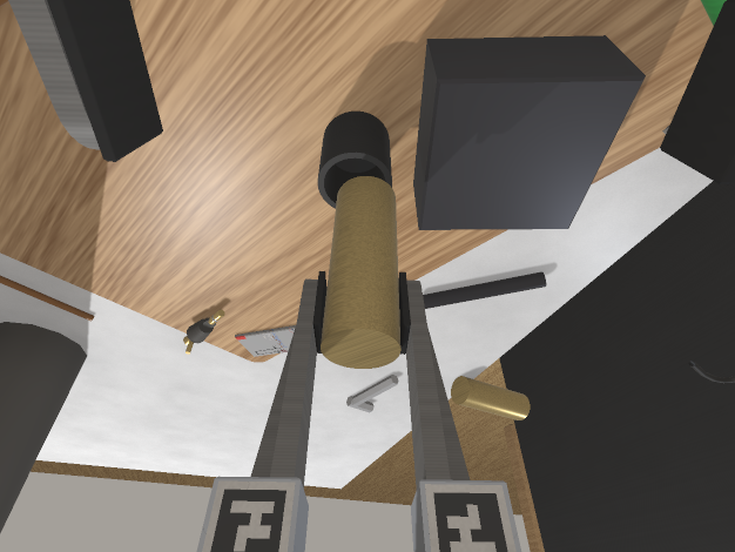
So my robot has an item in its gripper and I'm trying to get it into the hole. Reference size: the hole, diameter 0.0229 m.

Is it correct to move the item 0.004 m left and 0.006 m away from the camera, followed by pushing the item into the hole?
No. That move goes the wrong way. Move the item 0.004 m left and 0.006 m towards the camera. Then slide it straight in.
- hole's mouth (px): [354, 185]
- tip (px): [366, 200]
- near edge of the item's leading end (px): [367, 176]
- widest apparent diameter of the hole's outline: 62 px
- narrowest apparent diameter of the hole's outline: 51 px
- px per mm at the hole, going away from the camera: 2.2
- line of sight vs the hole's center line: 37 degrees
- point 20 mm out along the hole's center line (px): [353, 221]

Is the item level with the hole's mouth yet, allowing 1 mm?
yes
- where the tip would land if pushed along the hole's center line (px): [366, 199]
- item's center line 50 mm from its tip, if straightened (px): [365, 307]
